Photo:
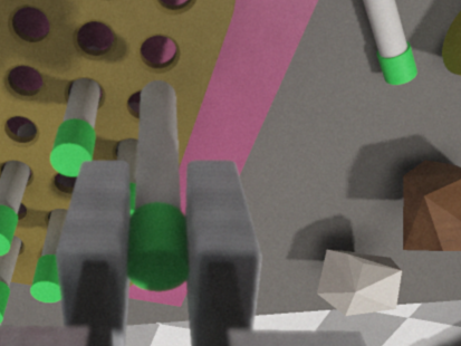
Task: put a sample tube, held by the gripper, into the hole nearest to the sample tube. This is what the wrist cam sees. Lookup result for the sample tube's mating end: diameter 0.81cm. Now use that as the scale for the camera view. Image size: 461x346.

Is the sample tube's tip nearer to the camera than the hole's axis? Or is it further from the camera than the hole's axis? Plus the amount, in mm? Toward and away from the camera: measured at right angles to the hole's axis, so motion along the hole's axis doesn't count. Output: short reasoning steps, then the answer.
Tip at [158, 94], hole at [158, 54]
Gap along the axis ≈ 19.5 mm
Pushed straight in, it lands at [158, 56]
Its miss has a component of 2.3 px further from the camera
Scale that way ≈ 3.45 px/mm
Offset = 2.3 / 3.45 = 0.7 mm
Answer: Further, 0.7 mm
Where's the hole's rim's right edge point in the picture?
[176, 53]
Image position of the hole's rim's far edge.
[158, 70]
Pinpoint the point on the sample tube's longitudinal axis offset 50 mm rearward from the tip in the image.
[157, 255]
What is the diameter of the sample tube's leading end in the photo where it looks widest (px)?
31 px
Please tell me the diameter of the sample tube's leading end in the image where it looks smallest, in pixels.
27 px
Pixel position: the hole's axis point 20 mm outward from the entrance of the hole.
[158, 92]
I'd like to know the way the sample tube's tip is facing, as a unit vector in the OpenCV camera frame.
[0.04, -0.61, 0.79]
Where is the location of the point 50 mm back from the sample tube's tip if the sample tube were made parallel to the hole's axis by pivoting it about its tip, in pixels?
[158, 255]
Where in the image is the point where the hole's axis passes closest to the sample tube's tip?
[158, 91]
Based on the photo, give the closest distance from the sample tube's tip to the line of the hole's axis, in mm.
0.7 mm
